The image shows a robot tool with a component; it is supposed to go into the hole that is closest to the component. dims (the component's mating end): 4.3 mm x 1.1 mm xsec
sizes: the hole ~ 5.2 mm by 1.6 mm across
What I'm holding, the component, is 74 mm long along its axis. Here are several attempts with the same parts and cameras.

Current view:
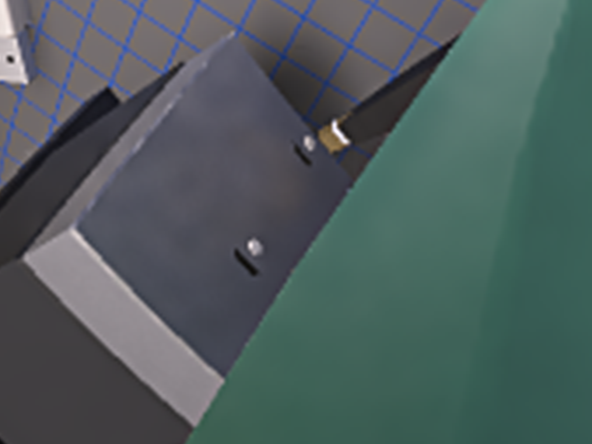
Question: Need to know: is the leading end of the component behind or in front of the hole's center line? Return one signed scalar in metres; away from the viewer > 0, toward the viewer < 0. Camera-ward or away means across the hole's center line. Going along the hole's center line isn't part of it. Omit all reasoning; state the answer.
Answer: +0.0001
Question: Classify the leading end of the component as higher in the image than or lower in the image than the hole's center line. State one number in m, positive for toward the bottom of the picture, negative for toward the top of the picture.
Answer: +0.0001
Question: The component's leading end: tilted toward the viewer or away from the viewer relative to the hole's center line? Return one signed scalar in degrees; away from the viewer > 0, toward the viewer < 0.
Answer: 0
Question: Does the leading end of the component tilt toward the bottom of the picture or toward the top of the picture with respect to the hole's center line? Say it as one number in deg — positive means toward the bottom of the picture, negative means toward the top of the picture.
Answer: 0
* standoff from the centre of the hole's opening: 0.0050 m

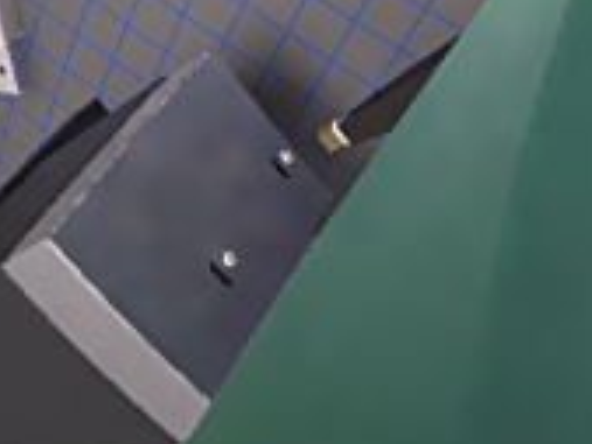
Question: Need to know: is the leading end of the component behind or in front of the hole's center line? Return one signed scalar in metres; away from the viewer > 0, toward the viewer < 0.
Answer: 0.0000
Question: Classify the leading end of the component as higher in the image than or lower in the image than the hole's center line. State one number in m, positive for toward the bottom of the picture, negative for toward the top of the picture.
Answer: 0.0000
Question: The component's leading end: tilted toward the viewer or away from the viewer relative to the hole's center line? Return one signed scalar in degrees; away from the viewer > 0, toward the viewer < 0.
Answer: 0
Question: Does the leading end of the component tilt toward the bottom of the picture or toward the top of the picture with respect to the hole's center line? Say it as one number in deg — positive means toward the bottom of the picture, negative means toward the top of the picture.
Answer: 0
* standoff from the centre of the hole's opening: 0.0103 m

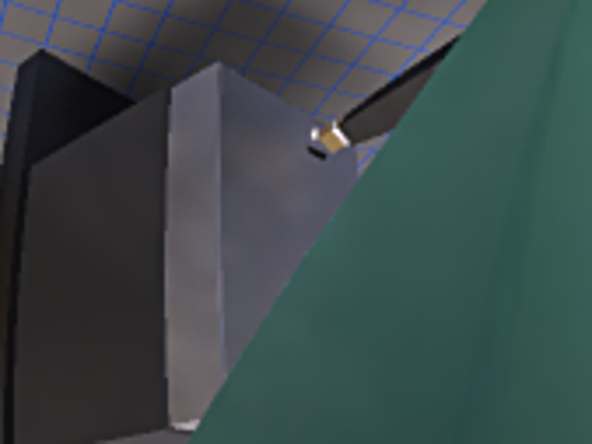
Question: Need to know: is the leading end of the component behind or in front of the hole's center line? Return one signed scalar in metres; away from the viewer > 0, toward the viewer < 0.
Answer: -0.0025
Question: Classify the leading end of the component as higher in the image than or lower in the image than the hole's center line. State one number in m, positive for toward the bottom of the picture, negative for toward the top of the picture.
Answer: -0.0008
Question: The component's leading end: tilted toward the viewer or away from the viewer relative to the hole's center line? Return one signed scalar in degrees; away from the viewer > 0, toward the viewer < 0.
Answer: -1
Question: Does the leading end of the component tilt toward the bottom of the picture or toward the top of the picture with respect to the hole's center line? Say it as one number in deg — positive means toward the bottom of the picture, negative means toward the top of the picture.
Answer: +3
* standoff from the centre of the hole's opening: 0.0041 m

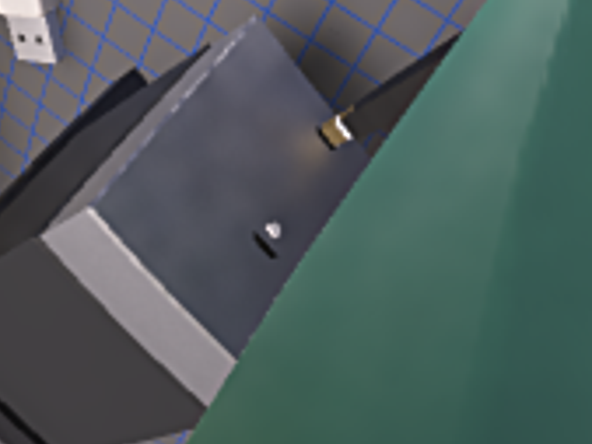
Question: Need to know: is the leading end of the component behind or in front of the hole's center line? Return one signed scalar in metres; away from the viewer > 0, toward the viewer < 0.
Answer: 0.0000
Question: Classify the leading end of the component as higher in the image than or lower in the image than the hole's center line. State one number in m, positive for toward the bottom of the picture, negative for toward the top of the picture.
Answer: -0.0002
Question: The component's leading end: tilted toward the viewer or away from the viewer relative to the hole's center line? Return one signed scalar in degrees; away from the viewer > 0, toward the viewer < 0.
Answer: 0
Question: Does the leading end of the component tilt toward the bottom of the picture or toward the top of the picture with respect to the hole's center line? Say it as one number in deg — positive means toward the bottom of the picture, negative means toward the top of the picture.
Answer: 0
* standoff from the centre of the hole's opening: 0.0009 m

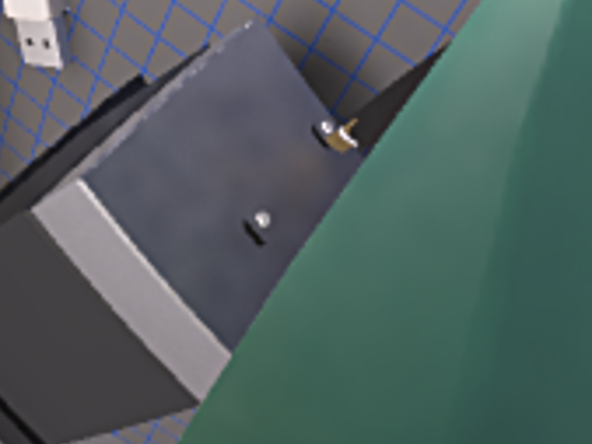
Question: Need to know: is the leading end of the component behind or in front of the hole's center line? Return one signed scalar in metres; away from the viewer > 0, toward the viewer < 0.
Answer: -0.0011
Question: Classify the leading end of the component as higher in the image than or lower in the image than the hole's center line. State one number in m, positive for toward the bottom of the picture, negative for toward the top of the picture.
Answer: +0.0023
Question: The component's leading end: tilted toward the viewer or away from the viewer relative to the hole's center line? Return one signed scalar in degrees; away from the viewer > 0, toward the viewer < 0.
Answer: 0
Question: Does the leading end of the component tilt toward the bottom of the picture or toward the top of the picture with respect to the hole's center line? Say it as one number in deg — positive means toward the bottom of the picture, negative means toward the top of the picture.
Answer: +2
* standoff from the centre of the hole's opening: 0.0027 m

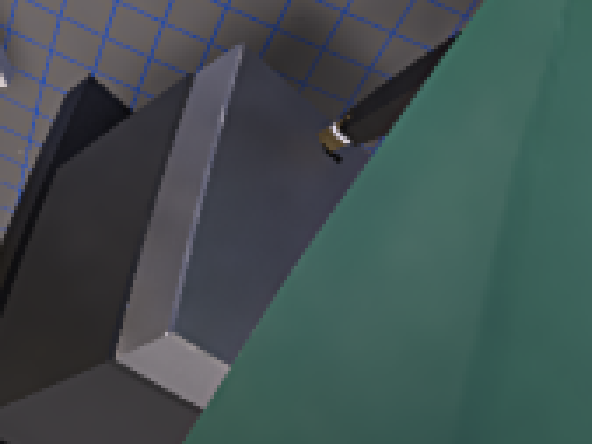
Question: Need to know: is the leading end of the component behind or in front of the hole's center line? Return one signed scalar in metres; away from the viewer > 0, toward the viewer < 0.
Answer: -0.0012
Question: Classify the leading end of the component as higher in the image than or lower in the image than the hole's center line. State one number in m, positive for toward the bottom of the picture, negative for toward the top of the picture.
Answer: -0.0019
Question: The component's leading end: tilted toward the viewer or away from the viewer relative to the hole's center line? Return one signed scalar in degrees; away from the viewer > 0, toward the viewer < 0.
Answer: 0
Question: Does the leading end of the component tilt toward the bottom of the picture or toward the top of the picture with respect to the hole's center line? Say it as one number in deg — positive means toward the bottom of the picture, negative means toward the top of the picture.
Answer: -1
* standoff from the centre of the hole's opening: 0.0008 m

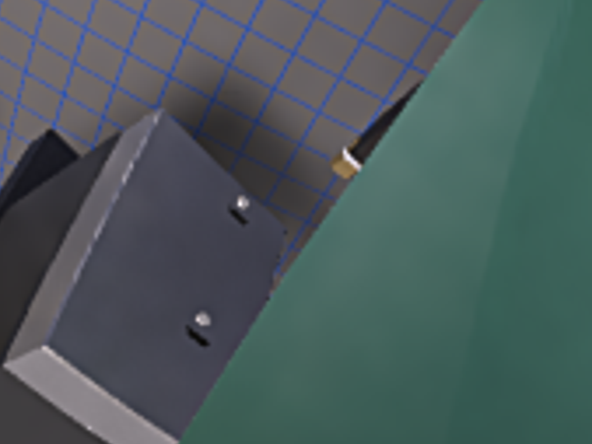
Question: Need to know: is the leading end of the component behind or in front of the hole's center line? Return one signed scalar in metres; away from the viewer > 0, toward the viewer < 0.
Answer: -0.0032
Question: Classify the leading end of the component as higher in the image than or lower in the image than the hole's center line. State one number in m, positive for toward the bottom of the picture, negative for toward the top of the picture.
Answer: +0.0013
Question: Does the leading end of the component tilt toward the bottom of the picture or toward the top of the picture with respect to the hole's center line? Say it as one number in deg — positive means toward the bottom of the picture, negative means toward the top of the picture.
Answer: +5
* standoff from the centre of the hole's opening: 0.0251 m

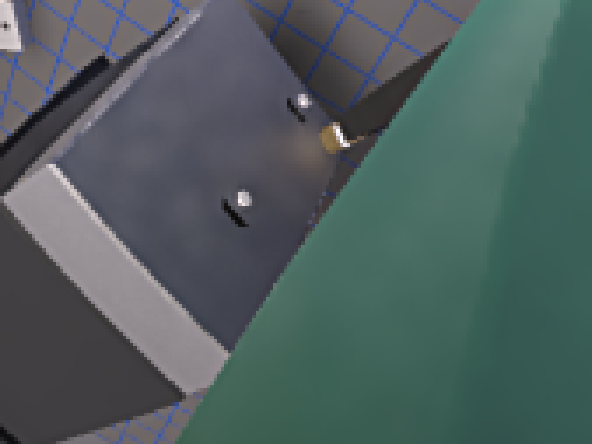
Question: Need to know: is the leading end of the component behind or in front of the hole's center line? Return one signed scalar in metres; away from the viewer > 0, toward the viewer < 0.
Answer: +0.0020
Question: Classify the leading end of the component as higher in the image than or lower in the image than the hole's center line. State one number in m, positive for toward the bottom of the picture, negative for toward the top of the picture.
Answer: +0.0061
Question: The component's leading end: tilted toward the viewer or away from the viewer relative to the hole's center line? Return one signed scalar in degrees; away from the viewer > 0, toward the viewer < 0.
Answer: 0
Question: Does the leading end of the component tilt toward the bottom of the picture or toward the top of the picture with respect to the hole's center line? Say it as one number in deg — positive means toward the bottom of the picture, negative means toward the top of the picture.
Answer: 0
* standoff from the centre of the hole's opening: 0.0006 m
